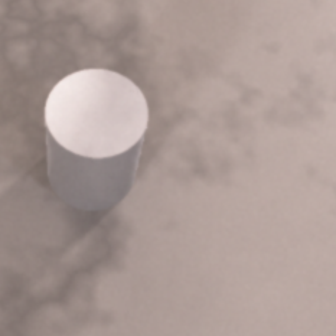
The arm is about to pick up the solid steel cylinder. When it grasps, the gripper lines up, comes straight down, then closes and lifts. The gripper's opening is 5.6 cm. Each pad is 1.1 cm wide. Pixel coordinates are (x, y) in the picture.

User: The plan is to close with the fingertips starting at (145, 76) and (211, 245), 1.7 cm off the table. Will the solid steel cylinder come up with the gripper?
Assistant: No
